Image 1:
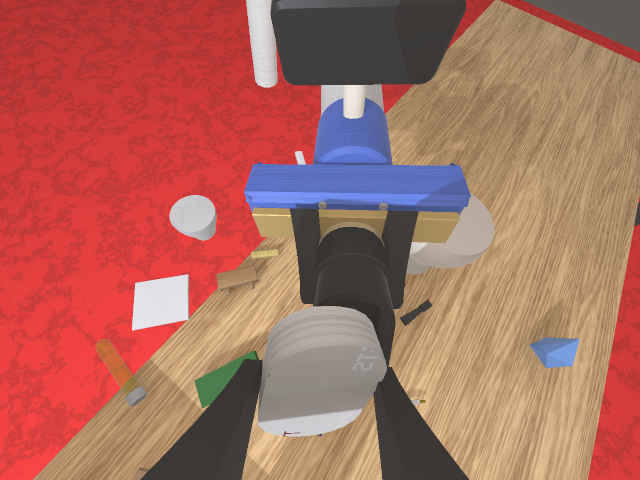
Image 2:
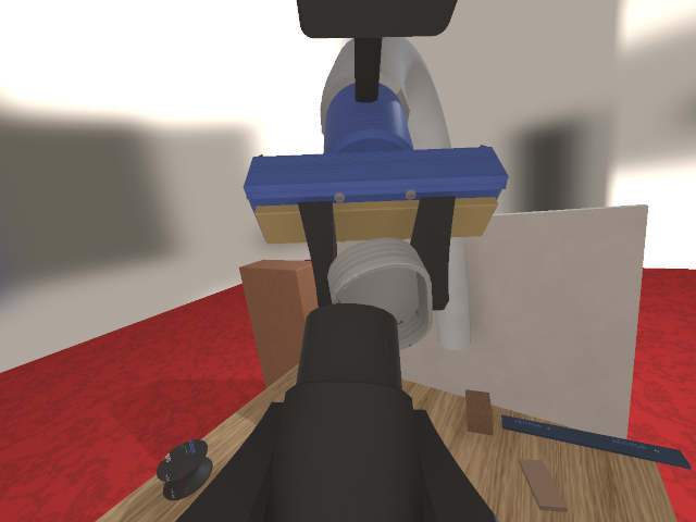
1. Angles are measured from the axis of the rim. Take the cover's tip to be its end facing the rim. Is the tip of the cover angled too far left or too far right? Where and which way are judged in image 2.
Too far right

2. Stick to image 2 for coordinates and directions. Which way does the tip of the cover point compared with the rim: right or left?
Right

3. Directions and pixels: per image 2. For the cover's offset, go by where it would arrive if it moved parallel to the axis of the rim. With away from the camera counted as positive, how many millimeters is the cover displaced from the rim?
-1.2 mm

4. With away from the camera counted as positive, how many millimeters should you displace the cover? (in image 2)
1.2 mm

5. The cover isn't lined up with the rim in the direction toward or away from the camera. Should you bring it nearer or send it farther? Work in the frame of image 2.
Farther

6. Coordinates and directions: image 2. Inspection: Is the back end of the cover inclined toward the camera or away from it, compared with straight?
The back end is inclined 7° away from the camera.

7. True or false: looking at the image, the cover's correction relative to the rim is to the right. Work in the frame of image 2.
False

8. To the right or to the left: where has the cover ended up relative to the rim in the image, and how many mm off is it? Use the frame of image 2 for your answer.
To the right, 14.4 mm
